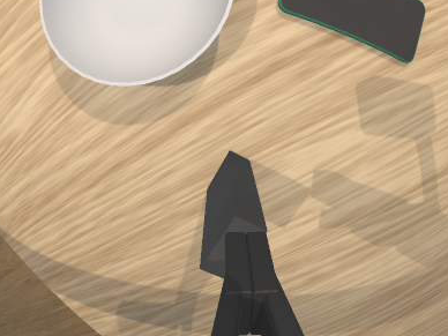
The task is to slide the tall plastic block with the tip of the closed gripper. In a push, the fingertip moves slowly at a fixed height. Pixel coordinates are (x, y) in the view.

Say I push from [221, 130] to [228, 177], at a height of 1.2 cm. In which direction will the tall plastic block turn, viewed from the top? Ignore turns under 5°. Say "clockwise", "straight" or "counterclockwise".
clockwise
